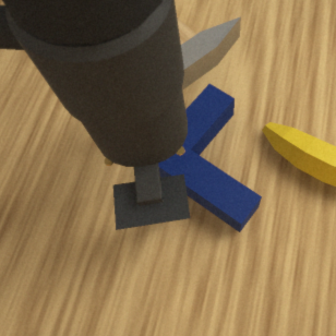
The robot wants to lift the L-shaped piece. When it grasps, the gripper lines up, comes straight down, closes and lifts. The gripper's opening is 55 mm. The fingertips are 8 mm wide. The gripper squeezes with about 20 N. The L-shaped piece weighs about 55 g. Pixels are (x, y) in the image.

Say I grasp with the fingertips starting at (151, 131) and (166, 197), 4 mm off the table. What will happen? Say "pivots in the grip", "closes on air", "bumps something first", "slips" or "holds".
slips
